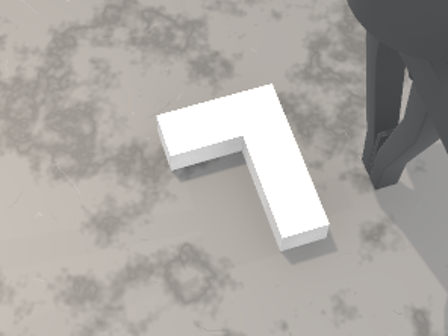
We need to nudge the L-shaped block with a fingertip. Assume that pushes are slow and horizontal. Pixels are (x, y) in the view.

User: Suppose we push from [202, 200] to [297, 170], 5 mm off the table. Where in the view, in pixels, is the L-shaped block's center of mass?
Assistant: [251, 155]

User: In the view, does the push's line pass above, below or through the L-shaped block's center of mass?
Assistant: Below it

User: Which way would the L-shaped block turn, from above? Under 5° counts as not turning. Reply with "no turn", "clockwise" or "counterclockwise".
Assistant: counterclockwise
